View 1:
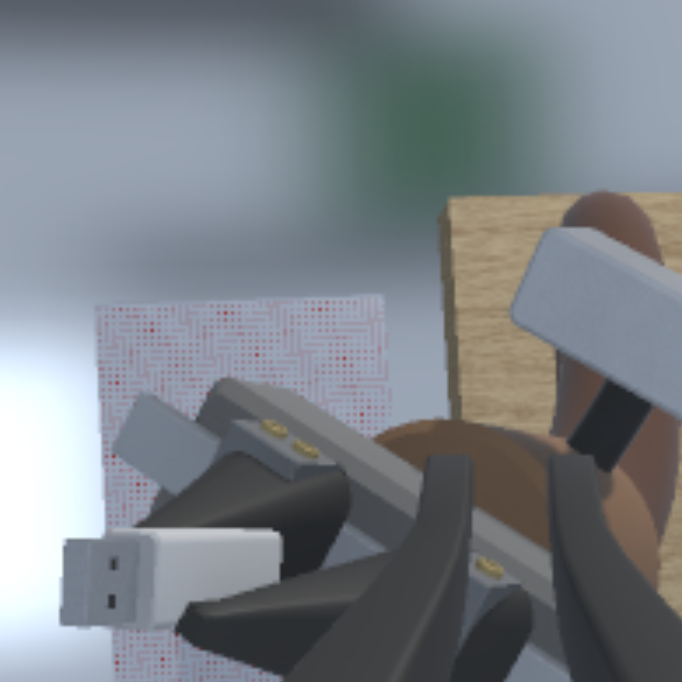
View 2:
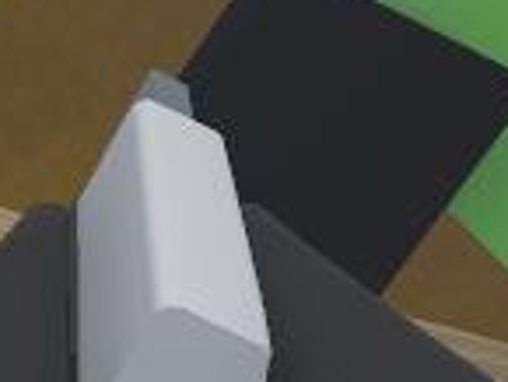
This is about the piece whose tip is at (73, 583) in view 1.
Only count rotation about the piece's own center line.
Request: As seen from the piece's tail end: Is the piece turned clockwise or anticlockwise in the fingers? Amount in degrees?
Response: Clockwise, 28°

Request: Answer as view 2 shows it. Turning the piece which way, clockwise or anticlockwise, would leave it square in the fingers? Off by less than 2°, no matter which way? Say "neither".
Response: Anticlockwise

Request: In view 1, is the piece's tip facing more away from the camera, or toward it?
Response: Toward

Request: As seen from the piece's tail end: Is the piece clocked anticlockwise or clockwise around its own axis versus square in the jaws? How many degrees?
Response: Clockwise, 28°

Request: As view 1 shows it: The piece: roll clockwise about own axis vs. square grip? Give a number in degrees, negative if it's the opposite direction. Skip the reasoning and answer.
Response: -28
